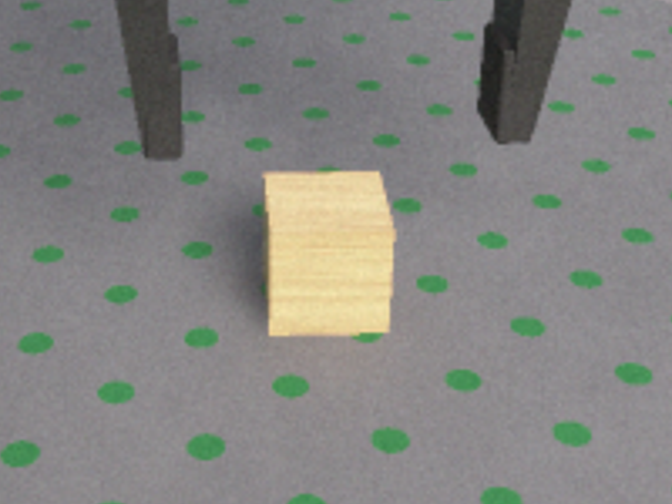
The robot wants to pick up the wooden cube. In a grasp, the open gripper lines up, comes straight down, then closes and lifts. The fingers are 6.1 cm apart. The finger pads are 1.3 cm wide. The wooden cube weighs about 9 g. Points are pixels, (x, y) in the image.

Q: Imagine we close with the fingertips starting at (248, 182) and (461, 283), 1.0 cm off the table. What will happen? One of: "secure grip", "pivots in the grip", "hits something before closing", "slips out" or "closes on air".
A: slips out
